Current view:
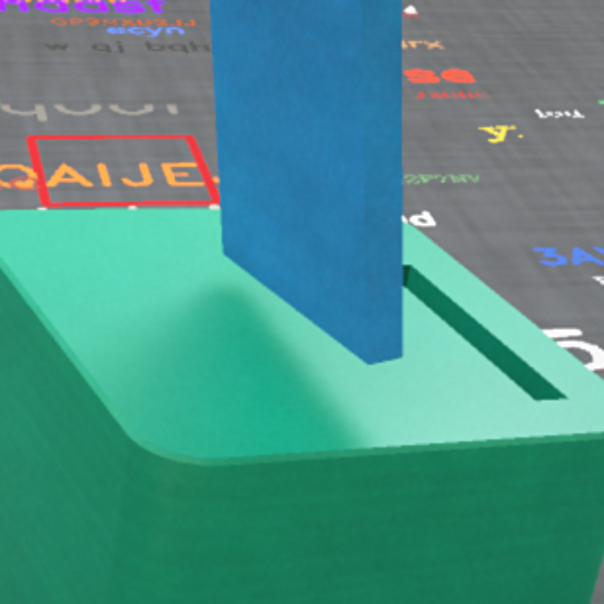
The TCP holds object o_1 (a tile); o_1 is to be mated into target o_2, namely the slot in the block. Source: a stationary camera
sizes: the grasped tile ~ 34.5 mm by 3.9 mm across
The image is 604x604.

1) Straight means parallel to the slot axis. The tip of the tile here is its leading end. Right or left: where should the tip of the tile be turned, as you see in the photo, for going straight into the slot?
left
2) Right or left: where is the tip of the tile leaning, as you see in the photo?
right
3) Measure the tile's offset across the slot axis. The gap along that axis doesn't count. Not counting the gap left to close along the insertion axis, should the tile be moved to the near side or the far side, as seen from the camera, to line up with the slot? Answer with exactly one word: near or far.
far
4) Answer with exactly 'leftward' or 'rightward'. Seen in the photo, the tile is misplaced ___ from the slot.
leftward
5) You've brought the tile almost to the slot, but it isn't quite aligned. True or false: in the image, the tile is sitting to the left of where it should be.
True
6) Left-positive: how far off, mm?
17.3 mm
